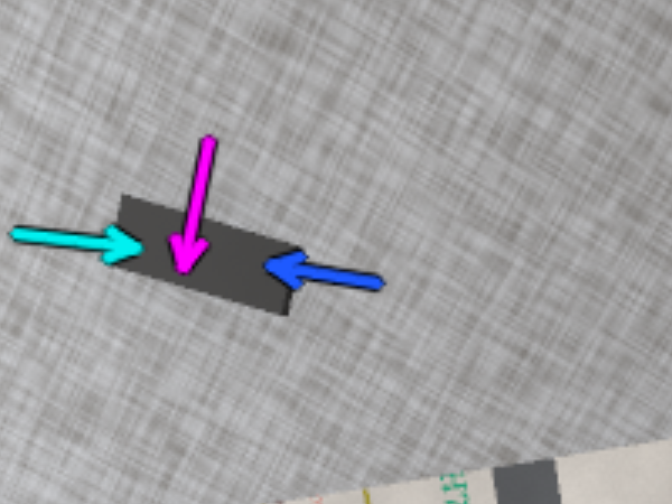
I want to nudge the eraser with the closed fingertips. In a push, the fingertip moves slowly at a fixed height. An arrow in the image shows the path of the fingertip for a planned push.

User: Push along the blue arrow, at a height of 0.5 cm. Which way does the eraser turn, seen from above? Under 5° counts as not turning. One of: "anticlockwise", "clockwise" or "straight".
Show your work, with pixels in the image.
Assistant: The push goes from (377, 283) to (272, 265).
In the image, it goes mostly left.
The center of mass is at (207, 256).
The push's line passes through the center of mass.
Pushing left, through the center of mass, slides it with almost no turn.
Answer: straight
